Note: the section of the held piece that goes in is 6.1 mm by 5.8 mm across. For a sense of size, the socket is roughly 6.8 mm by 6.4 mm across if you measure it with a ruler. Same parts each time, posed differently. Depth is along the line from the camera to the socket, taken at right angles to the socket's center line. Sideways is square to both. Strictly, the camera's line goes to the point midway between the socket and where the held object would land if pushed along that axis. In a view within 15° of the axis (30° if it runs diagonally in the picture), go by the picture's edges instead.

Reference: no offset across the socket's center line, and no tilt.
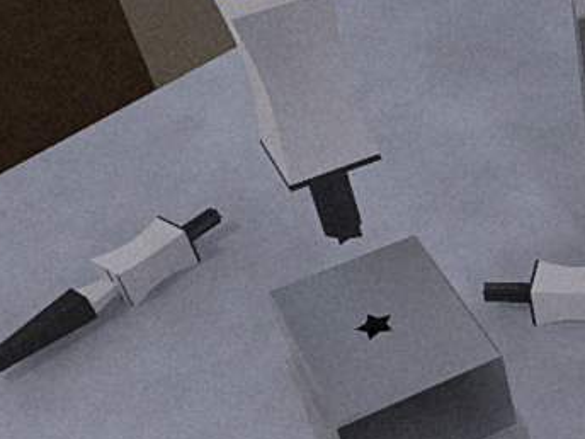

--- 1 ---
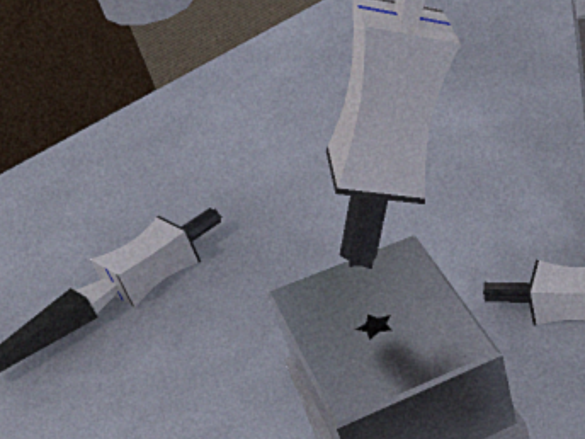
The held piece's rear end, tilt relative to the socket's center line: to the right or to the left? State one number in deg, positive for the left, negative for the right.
-24
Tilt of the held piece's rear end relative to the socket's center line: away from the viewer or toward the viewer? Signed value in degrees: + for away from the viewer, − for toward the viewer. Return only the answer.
5
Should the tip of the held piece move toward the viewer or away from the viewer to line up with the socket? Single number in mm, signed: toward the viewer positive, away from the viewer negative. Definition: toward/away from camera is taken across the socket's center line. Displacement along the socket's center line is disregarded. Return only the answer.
4.4
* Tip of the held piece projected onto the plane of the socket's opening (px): (373, 308)

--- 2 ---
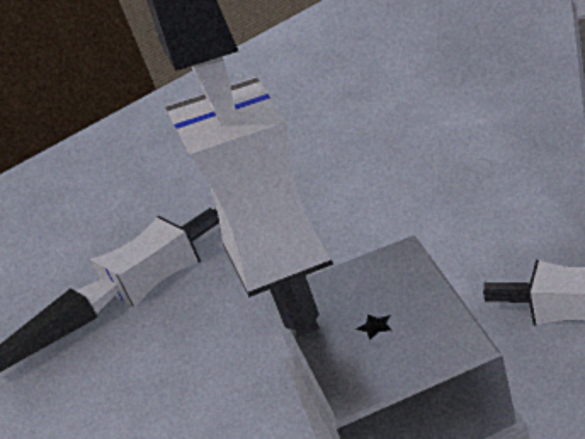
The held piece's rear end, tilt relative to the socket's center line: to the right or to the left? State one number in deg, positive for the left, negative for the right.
0
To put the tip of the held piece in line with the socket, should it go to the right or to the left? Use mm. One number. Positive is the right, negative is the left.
10.9
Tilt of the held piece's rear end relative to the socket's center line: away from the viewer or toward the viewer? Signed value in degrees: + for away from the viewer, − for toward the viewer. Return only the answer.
0
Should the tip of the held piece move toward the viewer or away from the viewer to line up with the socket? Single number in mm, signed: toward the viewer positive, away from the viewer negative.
4.9
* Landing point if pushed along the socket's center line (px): (305, 328)

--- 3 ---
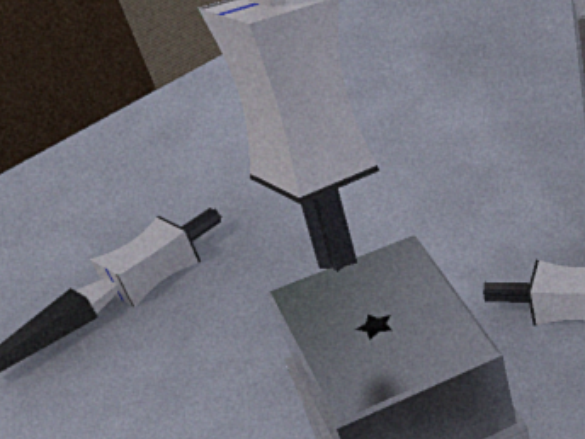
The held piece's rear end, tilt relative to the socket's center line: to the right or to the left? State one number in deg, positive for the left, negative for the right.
-2
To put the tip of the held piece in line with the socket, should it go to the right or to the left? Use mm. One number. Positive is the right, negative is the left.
2.5
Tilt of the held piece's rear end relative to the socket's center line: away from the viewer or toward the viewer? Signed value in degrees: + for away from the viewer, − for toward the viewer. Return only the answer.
11
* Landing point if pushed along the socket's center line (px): (360, 329)
